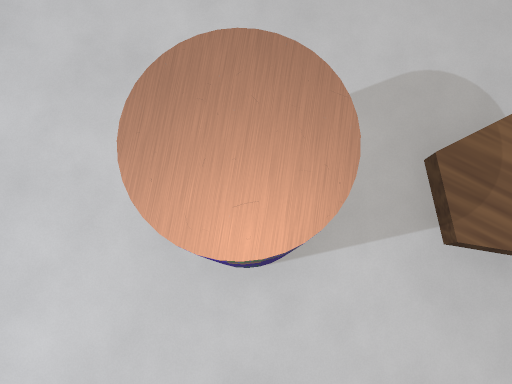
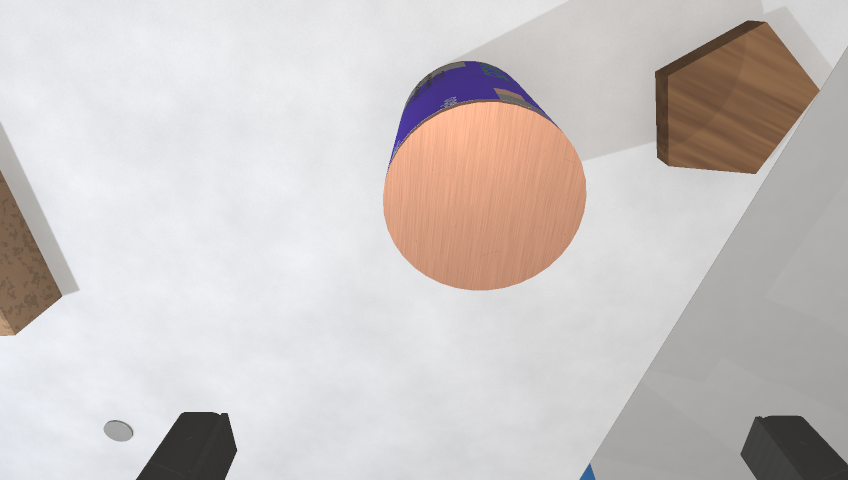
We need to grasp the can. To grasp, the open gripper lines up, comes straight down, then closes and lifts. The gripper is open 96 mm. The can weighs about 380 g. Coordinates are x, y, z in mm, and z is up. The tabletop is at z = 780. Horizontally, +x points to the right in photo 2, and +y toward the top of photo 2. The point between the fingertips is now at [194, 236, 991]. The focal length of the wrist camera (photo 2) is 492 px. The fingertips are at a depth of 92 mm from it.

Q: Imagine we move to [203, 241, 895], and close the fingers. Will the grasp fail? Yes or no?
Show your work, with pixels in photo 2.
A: Open fingertips: [352, 209] and [622, 208]
Their height above the table: 115 mm
Way in: clear.
Between the pads: nothing. They close 5 mm short of it.
Answer: Yes

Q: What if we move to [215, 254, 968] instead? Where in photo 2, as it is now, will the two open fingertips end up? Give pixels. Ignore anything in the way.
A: [351, 285] and [809, 286]

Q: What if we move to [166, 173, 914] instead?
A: [260, 389] and [508, 390]
